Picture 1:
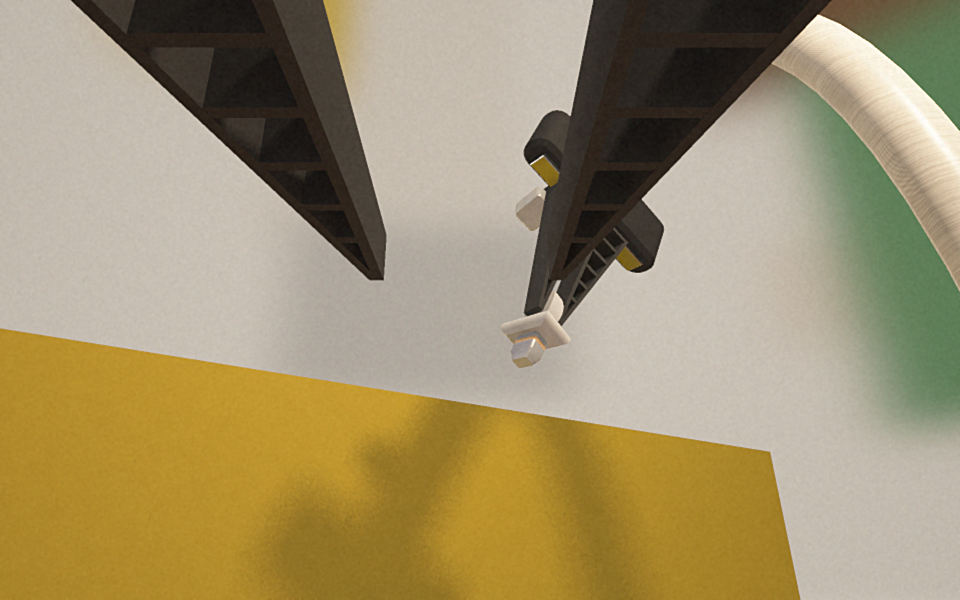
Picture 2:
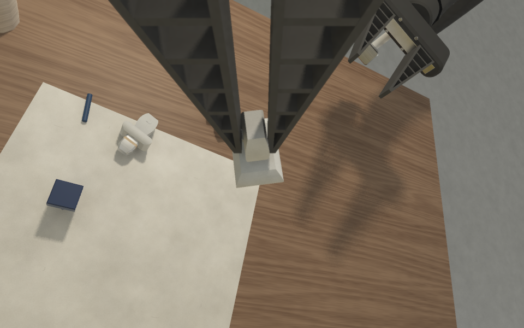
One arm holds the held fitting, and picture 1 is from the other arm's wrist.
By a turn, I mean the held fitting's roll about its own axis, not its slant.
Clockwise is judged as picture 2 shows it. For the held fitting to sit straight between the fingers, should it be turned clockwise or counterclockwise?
clockwise
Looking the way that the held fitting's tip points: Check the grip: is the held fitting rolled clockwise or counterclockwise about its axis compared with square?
counterclockwise
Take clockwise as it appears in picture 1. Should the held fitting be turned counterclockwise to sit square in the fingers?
yes
